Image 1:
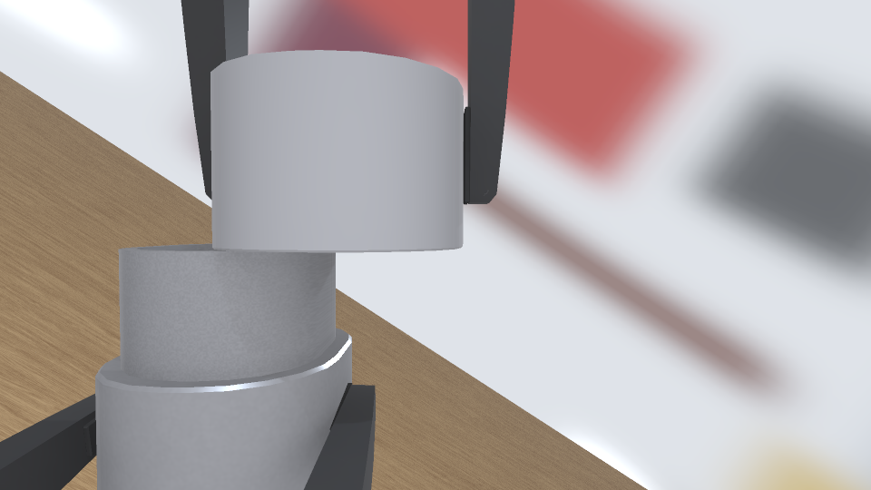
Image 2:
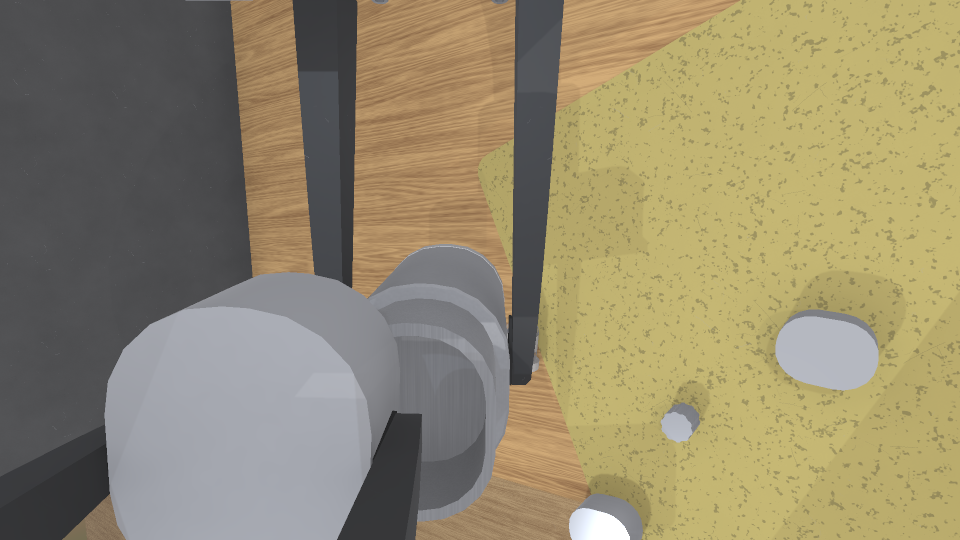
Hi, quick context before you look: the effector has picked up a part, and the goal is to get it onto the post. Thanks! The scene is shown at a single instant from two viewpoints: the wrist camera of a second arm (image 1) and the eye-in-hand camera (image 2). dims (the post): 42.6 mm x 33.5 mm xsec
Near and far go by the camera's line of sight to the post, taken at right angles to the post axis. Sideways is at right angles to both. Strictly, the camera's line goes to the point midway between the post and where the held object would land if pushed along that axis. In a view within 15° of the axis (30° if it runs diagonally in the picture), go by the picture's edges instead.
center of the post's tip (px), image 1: (241, 246)
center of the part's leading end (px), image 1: (351, 246)
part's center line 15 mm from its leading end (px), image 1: (350, 162)
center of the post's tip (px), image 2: (411, 426)
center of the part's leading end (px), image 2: (298, 394)
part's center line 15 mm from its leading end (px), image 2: (267, 430)
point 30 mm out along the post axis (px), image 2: (381, 524)
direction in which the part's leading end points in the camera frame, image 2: [0.03, -0.19, 0.98]
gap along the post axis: 0.3 mm
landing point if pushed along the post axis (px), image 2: (299, 393)
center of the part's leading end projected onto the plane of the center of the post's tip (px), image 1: (351, 247)
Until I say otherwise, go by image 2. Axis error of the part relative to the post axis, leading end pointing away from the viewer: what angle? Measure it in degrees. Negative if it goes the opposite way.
0
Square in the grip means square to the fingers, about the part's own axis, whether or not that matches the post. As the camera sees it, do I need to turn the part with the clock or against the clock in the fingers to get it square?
against
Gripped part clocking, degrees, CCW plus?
-3°
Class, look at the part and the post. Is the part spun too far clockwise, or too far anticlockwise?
clockwise
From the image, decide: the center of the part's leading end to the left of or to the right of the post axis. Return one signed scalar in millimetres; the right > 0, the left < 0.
-22.7
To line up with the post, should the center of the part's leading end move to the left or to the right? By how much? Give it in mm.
right, 22.7 mm
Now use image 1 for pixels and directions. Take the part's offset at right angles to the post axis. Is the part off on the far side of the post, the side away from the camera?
No
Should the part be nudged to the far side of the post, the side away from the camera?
Yes
